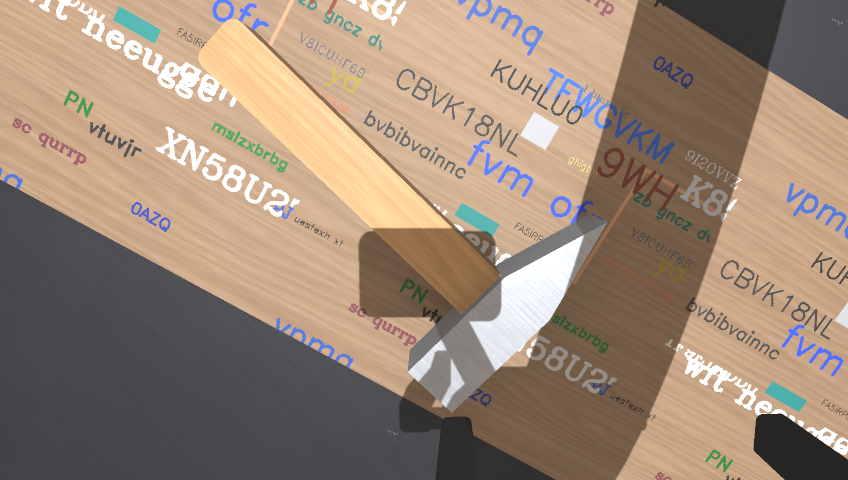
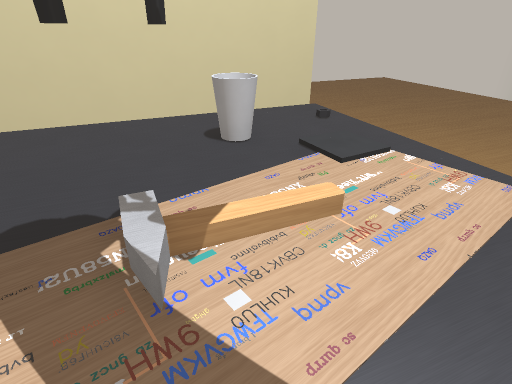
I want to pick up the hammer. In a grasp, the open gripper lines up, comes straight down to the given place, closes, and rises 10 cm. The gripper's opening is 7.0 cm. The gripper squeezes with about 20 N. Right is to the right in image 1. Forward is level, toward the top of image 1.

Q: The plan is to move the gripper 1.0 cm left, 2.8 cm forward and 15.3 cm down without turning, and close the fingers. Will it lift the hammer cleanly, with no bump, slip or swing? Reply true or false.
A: false
